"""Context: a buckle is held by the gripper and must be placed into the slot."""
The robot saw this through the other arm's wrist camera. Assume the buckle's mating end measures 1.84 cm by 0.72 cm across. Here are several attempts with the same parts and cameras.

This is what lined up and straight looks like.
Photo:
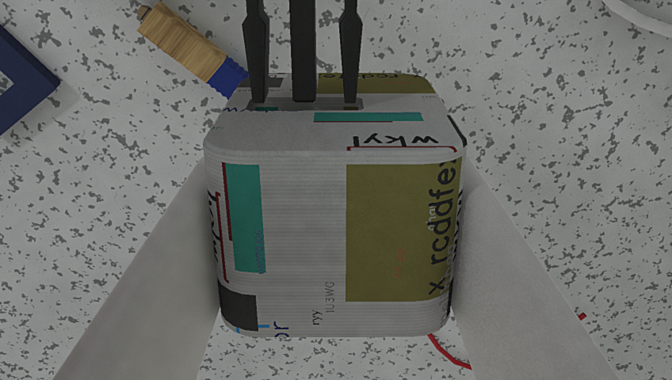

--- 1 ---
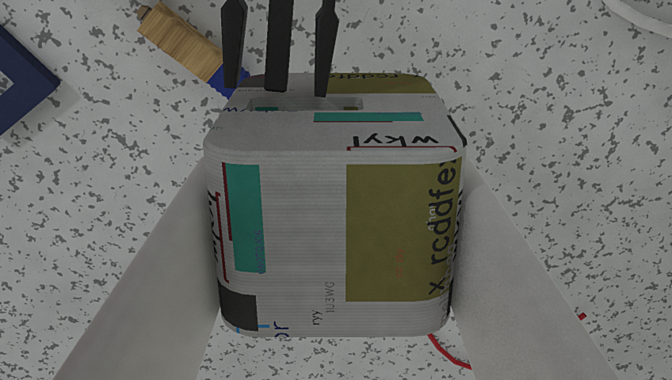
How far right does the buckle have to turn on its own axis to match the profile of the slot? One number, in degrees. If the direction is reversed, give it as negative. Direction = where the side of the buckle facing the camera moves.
-2.4
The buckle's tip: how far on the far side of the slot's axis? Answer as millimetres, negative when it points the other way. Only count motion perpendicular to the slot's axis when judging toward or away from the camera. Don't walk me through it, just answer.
+2.8

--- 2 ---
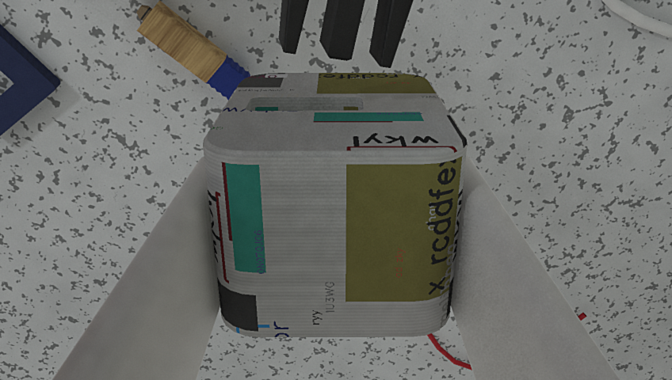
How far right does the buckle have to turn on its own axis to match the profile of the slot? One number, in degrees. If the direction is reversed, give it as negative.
-11.7
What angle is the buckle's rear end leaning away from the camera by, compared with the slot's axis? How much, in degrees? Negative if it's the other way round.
-5.5
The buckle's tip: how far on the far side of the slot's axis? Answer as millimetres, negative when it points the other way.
-4.5

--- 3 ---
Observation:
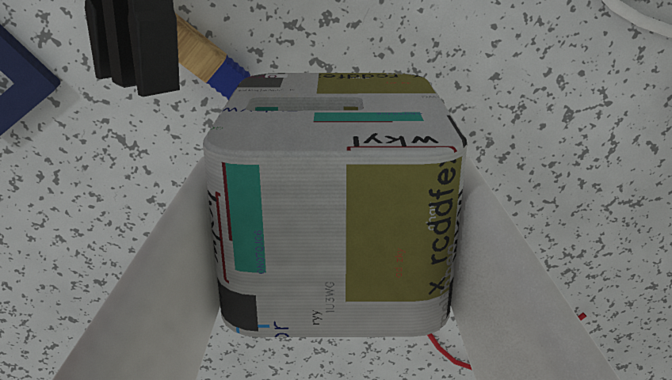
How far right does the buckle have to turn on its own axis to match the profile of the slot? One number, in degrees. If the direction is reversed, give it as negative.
+42.8
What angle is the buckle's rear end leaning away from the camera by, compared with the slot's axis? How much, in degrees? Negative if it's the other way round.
-0.9
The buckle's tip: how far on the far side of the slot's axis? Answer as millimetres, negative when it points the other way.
+13.9
